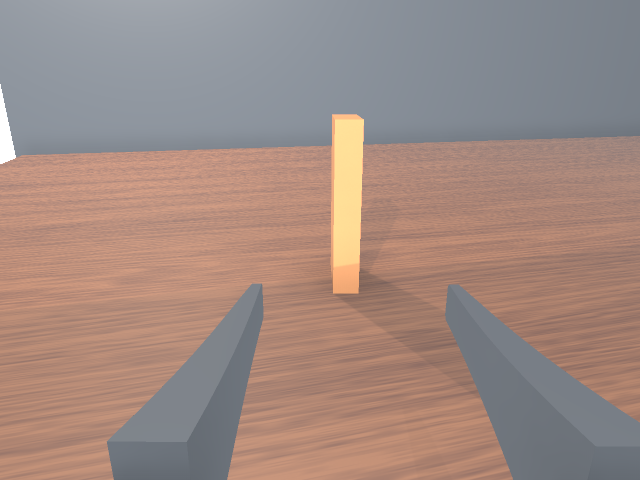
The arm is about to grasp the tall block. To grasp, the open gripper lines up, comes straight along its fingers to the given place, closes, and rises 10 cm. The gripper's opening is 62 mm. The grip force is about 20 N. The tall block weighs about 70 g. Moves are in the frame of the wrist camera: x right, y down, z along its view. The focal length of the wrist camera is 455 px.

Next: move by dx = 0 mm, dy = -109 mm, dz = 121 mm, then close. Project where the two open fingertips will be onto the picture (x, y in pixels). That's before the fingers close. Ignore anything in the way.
(288, 93) and (390, 94)

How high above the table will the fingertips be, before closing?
116 mm

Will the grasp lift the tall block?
No

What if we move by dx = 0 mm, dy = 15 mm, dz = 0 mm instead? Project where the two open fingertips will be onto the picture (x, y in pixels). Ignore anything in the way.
(262, 344) and (446, 345)

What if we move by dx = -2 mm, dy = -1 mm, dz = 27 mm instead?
(267, 288) and (423, 289)
